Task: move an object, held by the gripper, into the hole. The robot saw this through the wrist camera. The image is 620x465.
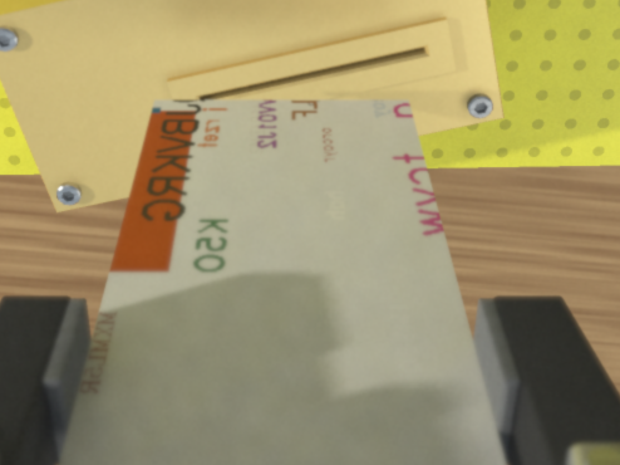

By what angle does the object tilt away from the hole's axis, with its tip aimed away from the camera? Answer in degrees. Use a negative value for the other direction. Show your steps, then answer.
If it were straight, the object would be seen about 30° from end-on
It's seen about 33° from end-on
Its rear end leans 33 - 30 = 3° farther from the camera, so its tip points closer to the camera
Answer: -3

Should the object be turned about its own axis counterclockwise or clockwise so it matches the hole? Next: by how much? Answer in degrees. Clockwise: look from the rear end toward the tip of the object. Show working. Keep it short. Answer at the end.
Across its tip, its midline runs from (161,101) to (401,101)
Matched to the hole, that would run from (166,124) to (400,76)
So it's rolled about 13° clockwise
Answer: Counterclockwise, 13 degrees

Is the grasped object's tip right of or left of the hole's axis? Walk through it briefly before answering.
Tip at (281,101), hole at (311,76)
Gap along the axis ≈ 17.8 mm
Pushed straight in, it lands at (280,62)
Its miss has a component of 30.1 px left
Scale that way ≈ 4.27 px/mm
Offset = 30.1 / 4.27 = 7.0 mm
Answer: Left

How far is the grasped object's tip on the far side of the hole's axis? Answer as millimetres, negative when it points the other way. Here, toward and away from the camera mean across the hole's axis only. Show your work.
Tip at (281,101), hole at (311,76)
Gap along the axis ≈ 17.8 mm
Pushed straight in, it lands at (280,62)
Its miss has a component of 16.0 px closer to the camera
Scale that way ≈ 3.79 px/mm
Offset = 16.0 / 3.79 = 4.2 mm
Answer: -4.2

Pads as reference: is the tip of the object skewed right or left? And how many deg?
0 degrees

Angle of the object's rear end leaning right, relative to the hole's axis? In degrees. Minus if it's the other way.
-1

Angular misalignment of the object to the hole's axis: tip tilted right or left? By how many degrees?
Right, 1 degree
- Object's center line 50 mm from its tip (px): (282,276)
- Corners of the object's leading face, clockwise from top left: (161,99), (402,99), (401,102), (161,103)
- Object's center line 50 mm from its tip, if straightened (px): (286,264)
